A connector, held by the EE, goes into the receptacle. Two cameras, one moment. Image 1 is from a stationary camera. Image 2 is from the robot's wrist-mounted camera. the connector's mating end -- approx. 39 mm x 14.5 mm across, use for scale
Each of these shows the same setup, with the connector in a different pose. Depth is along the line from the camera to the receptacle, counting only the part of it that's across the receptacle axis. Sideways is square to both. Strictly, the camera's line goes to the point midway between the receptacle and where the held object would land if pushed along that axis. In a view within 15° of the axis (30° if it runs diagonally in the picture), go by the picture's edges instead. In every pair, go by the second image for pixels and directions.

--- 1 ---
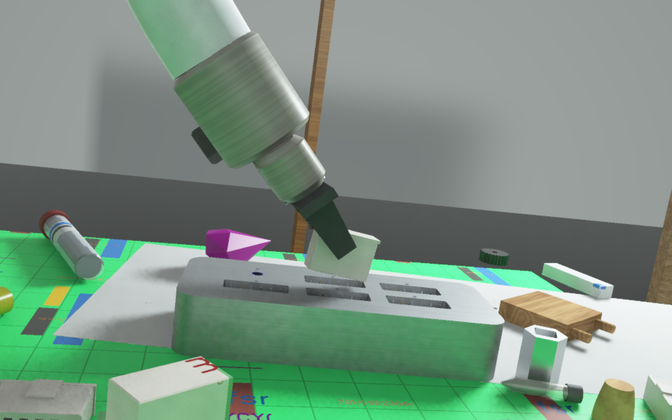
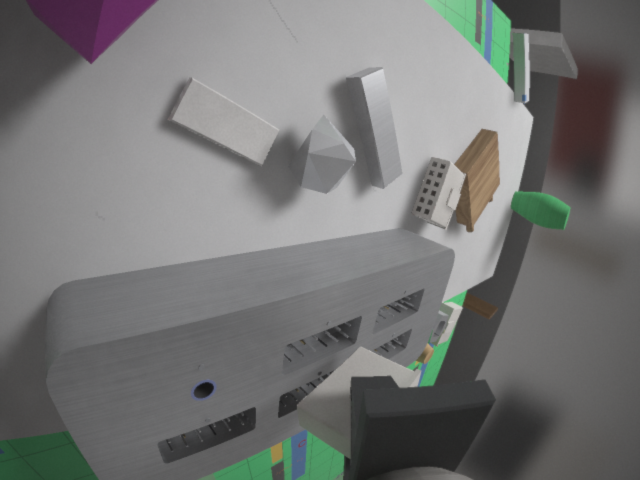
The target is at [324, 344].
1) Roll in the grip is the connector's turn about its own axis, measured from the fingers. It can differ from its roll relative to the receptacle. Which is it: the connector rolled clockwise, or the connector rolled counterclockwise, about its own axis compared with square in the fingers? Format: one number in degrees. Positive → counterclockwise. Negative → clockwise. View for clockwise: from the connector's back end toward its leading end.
4

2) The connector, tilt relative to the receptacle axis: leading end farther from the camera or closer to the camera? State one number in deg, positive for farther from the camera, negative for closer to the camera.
-3
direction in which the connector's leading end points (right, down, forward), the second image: [-0.76, -0.25, 0.60]

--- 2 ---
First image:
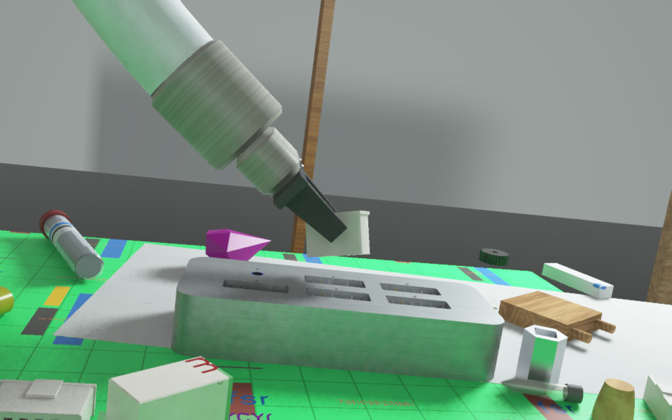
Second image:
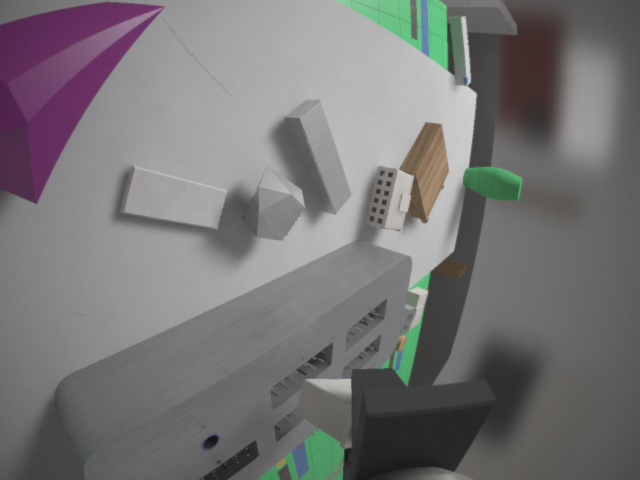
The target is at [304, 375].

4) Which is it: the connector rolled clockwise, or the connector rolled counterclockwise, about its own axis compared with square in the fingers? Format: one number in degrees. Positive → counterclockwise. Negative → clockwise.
-30

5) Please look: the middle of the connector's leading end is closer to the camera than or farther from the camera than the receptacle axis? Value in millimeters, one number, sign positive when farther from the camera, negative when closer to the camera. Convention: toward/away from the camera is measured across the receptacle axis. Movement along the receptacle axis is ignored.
0.0

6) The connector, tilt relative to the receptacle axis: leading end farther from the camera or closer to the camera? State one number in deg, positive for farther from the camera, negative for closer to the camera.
18
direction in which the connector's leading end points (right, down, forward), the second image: [-0.64, -0.04, 0.77]

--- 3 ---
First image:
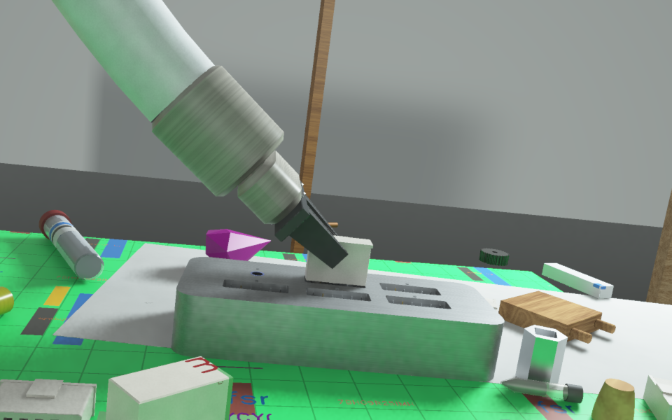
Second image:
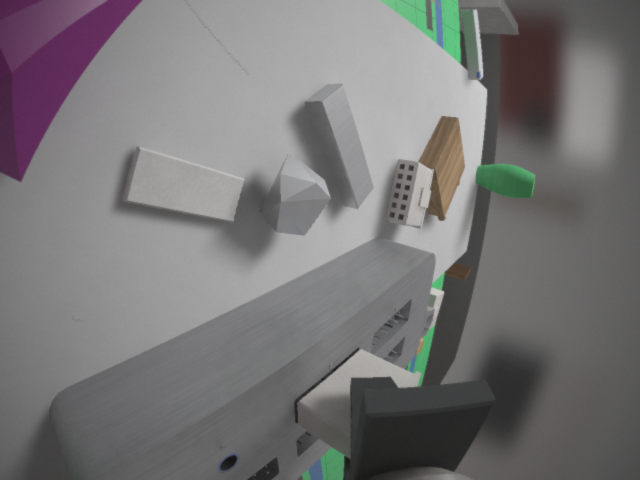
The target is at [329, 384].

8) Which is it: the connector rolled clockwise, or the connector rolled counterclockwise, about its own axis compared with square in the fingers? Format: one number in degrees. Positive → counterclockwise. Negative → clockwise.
0

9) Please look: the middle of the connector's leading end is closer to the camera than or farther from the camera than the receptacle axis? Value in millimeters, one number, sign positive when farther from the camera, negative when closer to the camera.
0.0

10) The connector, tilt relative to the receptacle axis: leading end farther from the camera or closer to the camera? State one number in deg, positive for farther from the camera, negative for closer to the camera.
0
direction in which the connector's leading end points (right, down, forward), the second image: [-0.76, -0.25, 0.60]

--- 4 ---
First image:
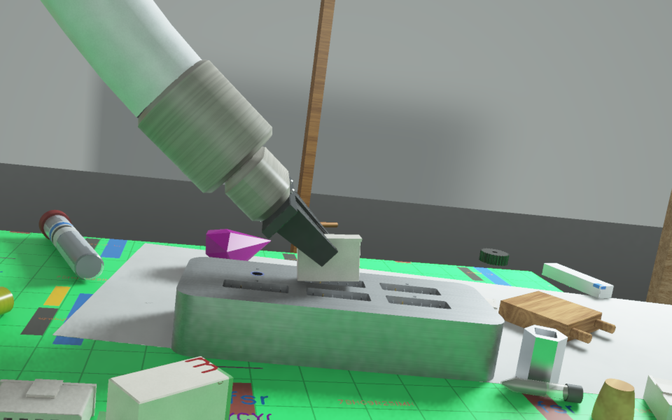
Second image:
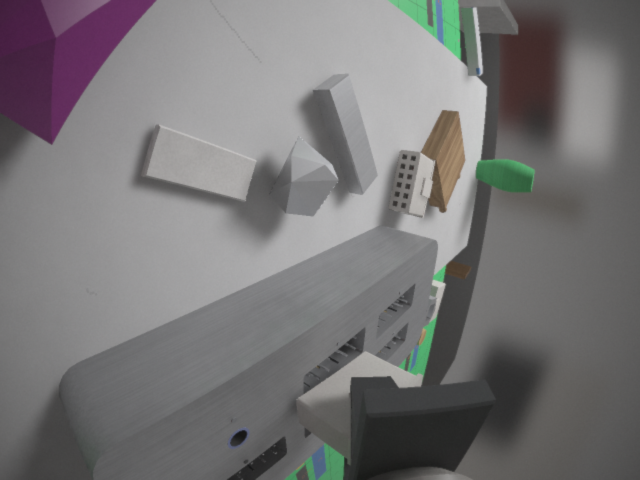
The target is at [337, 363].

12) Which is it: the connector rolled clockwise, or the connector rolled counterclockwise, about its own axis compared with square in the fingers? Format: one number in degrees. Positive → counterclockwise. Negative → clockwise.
0

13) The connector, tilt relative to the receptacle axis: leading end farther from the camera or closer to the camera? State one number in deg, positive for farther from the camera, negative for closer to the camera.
7
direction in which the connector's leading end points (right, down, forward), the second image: [-0.70, -0.20, 0.69]

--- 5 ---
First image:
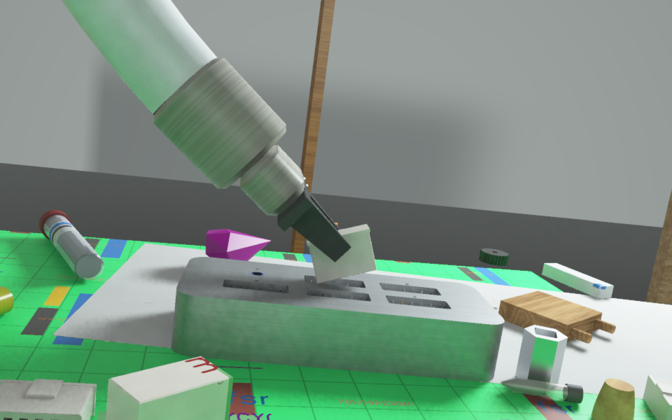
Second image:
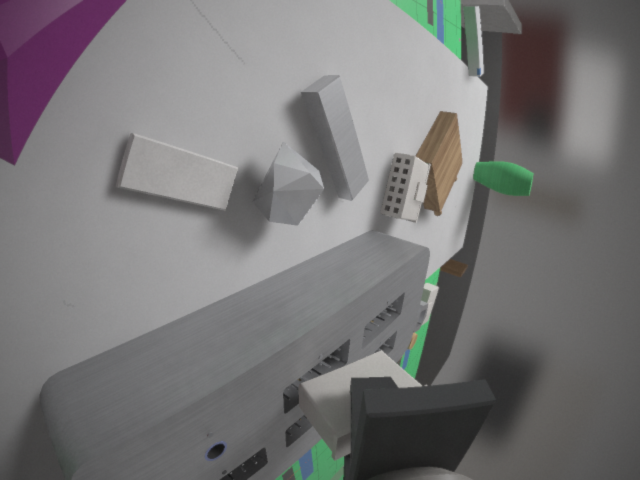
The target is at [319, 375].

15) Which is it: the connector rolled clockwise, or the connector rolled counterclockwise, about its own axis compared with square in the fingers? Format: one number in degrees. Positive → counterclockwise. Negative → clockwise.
0

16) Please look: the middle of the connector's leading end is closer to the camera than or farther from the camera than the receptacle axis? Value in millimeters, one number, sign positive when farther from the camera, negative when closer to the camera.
5.7

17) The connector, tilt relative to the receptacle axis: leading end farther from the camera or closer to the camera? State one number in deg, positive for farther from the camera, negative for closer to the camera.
13
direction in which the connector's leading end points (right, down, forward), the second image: [-0.50, -0.34, 0.79]

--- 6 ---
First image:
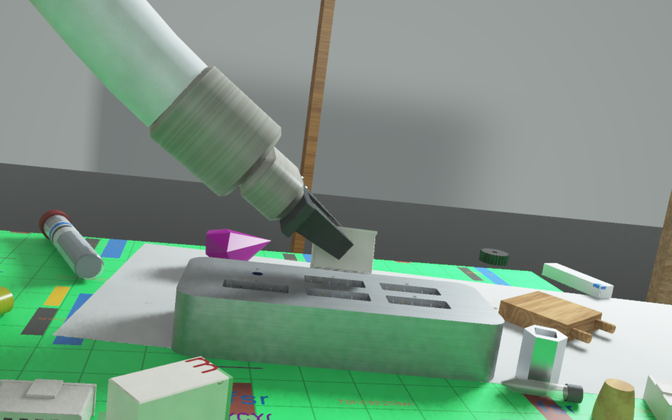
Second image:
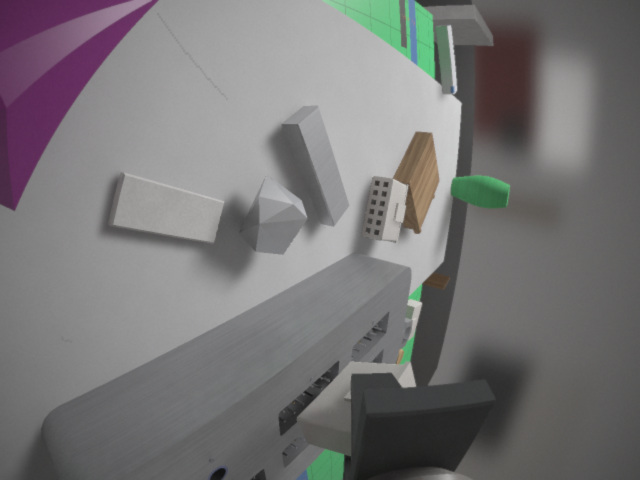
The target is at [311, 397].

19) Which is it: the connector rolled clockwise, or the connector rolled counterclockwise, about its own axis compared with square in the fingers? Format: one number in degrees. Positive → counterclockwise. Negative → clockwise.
0

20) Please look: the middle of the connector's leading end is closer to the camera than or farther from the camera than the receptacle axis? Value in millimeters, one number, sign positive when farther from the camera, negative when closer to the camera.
1.6

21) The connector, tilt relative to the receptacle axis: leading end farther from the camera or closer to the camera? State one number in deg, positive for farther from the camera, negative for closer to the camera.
17
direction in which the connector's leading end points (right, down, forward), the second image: [-0.77, 0.15, 0.62]
